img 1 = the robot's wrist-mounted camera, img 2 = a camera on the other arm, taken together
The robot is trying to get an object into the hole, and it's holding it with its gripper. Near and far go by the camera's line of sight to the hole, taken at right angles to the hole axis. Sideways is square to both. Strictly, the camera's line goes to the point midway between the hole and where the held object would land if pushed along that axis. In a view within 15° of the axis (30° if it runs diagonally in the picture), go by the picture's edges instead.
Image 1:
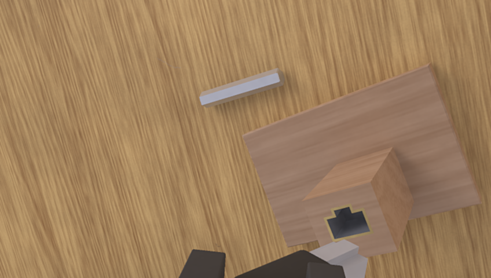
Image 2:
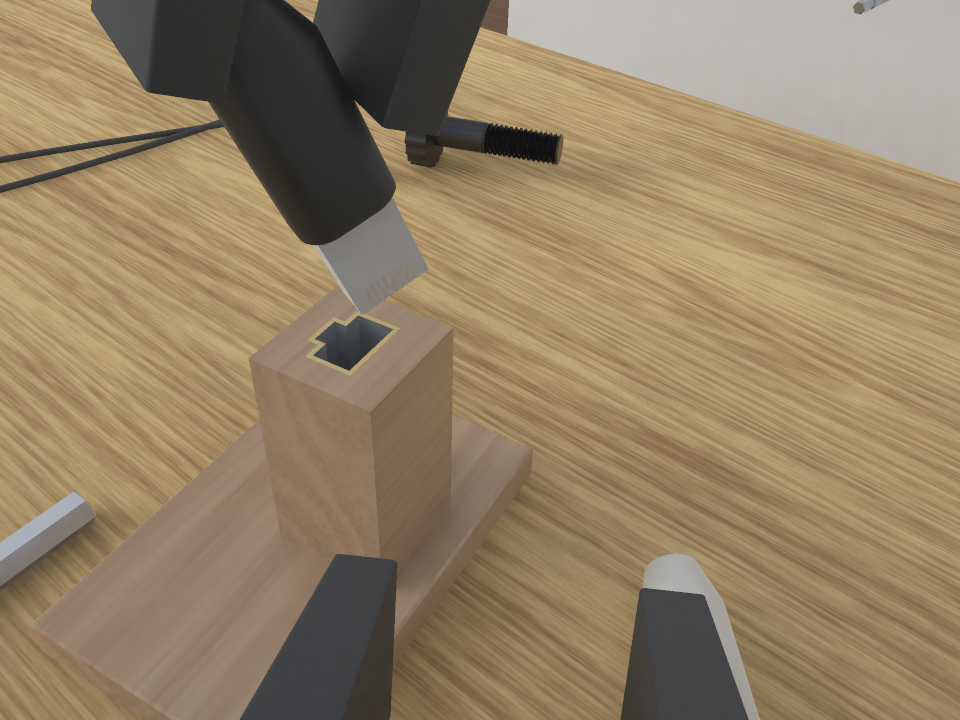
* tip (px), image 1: (349, 260)
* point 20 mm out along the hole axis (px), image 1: (330, 253)
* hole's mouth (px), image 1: (348, 225)
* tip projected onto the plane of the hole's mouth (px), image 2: (389, 350)
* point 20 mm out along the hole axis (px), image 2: (345, 232)
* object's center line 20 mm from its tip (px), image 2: (325, 176)

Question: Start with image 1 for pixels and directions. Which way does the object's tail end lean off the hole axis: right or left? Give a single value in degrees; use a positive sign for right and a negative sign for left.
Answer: -21.5

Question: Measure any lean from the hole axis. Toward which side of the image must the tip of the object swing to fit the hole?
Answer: Left
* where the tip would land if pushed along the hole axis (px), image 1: (358, 241)

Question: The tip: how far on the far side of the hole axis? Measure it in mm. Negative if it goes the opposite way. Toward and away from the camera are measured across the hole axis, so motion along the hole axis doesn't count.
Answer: 2.9

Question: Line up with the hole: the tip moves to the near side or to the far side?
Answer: near side

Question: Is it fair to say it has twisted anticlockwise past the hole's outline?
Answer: No
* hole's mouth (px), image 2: (353, 342)
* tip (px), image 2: (386, 281)

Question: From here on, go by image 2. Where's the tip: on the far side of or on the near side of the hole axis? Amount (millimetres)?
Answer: near side, 2.4 mm

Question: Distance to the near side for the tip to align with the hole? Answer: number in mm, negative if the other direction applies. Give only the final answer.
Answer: -2.4
